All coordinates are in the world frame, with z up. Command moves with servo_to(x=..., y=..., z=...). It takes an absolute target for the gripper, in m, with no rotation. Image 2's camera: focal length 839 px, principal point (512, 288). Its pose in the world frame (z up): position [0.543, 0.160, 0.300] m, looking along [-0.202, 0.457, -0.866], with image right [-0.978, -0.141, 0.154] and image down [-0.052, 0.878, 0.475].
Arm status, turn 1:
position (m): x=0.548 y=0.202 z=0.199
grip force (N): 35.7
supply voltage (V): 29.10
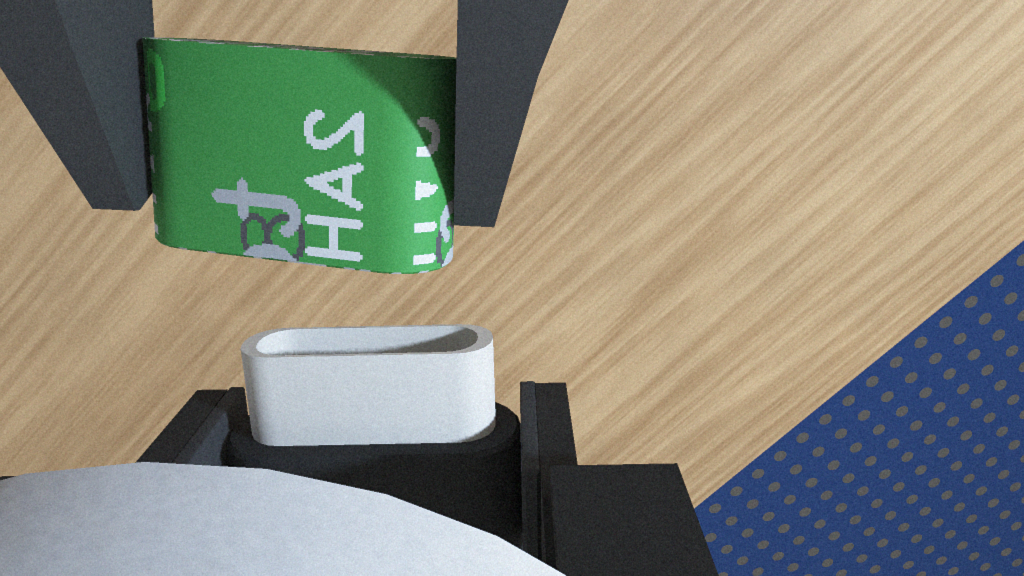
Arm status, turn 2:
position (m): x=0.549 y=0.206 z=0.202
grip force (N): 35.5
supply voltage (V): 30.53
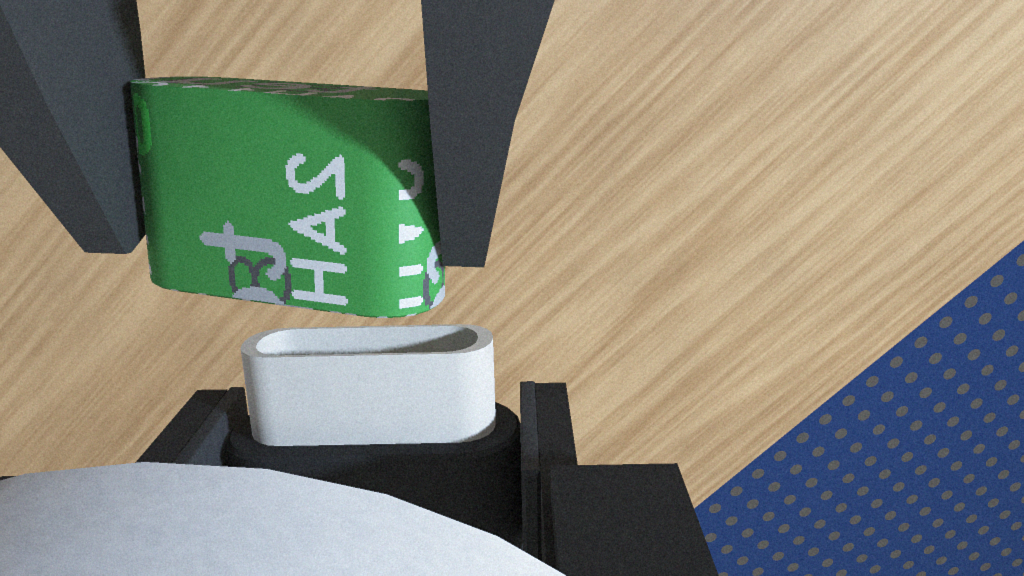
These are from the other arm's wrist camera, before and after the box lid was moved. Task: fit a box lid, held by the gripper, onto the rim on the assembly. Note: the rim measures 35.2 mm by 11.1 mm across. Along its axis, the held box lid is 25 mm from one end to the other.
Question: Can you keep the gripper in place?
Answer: servo_to(x=0.549, y=0.206, z=0.202)
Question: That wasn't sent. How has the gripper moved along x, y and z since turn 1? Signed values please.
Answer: x=0.001 y=0.004 z=0.003
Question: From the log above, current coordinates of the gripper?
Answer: x=0.549 y=0.206 z=0.202
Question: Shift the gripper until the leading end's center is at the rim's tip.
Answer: servo_to(x=0.539, y=0.217, z=0.196)
